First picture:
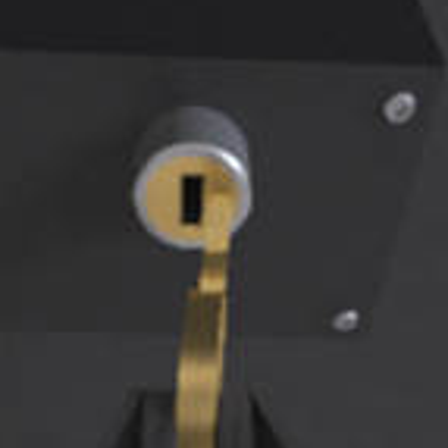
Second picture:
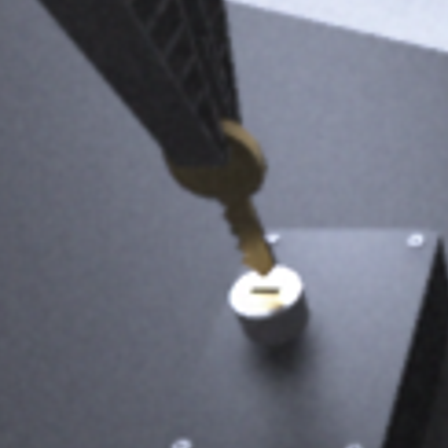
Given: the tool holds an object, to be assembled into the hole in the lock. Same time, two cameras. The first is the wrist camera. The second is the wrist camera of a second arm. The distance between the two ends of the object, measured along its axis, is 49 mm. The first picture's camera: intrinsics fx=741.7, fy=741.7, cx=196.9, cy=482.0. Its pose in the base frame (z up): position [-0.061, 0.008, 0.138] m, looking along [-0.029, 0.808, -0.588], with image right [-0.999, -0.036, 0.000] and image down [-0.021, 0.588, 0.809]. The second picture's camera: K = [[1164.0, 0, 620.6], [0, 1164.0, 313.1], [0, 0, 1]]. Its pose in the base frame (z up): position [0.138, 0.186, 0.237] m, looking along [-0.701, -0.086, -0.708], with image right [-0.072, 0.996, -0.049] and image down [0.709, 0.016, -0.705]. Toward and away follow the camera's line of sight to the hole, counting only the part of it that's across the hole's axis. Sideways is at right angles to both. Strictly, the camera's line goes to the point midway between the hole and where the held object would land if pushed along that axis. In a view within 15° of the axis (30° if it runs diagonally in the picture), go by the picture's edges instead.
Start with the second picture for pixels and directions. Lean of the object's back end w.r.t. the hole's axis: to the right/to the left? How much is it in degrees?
left, 2 degrees
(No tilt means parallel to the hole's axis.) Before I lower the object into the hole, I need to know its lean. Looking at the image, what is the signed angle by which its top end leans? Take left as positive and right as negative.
2°
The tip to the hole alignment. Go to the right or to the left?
left
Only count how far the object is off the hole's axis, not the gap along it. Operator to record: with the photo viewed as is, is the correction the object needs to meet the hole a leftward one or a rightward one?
Leftward
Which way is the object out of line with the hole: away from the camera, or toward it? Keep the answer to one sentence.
It is out of line away from the camera.
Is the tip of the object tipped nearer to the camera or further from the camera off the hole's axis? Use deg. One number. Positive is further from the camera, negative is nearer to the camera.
+4
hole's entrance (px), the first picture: (191, 200)
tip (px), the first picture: (221, 201)
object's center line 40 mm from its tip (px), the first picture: (200, 405)
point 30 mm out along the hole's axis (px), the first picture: (190, 342)
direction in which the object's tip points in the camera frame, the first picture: [0.08, -0.80, 0.59]
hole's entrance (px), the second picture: (265, 291)
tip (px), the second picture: (264, 274)
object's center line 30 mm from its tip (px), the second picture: (226, 187)
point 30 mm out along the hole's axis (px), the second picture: (231, 197)
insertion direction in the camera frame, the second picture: [0.05, 0.70, 0.71]
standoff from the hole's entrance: 1.7 mm
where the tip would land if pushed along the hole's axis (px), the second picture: (266, 279)
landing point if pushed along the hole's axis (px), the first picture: (221, 194)
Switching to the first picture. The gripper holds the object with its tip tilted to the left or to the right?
The tip is tilted to the right.
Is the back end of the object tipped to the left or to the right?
left
